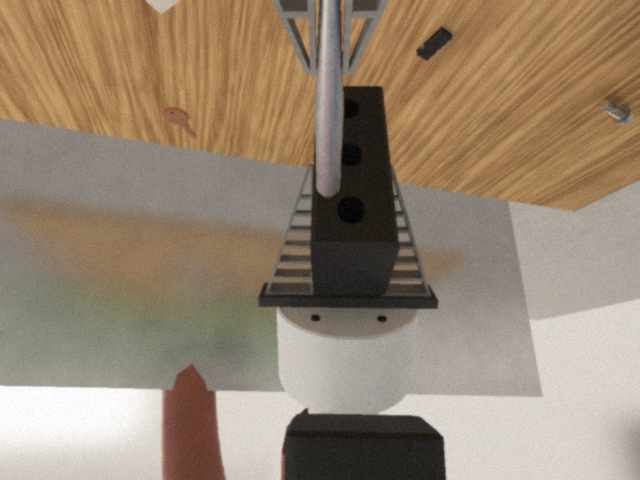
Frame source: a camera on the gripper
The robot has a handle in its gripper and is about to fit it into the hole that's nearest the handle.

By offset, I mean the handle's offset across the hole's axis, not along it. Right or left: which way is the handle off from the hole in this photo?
It's off to the left.
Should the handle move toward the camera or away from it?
away
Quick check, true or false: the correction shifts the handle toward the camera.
False
